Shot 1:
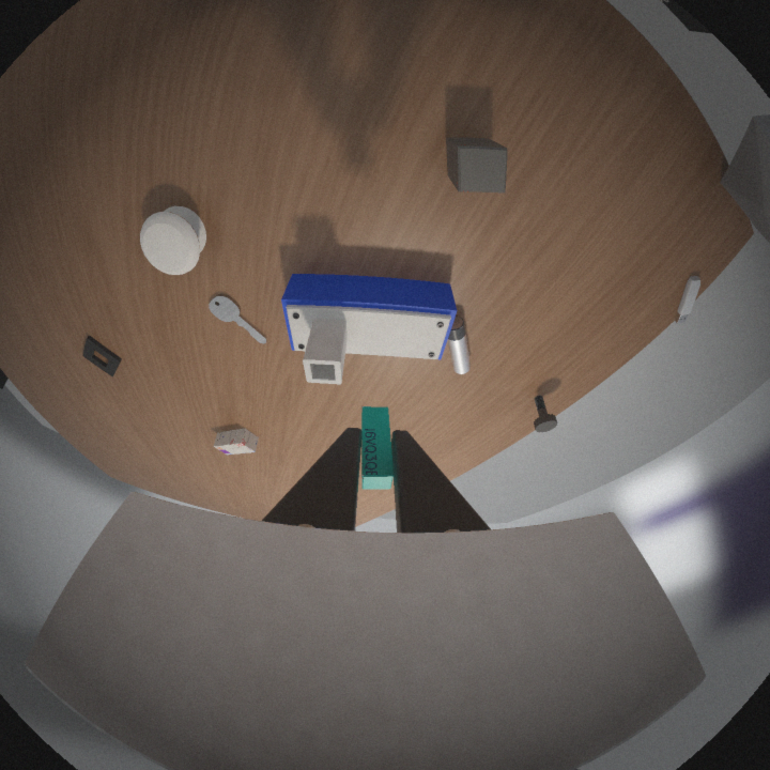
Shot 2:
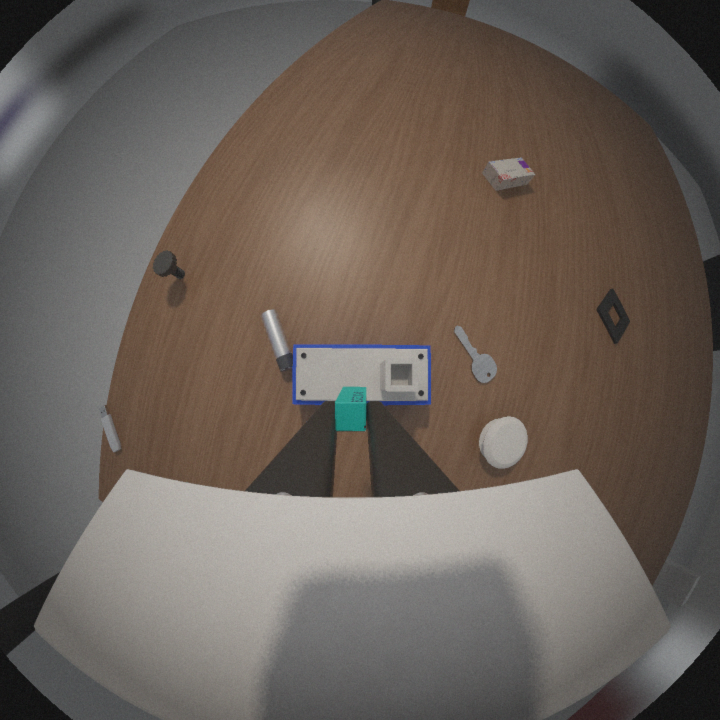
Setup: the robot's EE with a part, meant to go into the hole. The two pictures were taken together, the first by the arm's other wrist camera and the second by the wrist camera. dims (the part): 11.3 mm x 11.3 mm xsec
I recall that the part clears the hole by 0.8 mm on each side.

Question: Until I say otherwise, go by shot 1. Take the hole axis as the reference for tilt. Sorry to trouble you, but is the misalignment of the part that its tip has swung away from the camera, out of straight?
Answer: Yes
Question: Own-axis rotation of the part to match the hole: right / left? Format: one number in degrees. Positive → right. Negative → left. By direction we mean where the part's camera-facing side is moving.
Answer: +0.4
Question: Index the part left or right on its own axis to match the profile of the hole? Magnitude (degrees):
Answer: Right, 0.4 deg
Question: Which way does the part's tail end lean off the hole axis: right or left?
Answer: Right
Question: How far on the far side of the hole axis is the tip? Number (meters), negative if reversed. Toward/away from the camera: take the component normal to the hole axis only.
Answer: -0.0148
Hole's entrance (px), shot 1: [322, 372]
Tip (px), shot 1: [374, 414]
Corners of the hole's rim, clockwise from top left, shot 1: [309, 364], [334, 365], [335, 380], [312, 379]
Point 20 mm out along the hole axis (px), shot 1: [317, 404]
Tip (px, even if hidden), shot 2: [354, 398]
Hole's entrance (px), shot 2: [401, 374]
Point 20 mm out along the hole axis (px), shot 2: [408, 373]
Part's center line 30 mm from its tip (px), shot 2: [351, 414]
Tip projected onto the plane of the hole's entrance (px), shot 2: [354, 395]
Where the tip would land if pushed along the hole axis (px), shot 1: [376, 360]
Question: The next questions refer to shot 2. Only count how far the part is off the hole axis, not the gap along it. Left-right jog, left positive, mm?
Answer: -28.2 mm
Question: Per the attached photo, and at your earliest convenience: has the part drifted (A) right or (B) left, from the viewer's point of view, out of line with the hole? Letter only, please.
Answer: B
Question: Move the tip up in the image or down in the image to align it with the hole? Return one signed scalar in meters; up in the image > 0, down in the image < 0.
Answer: +0.0123
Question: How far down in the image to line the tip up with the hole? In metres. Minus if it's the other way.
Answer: -0.0123
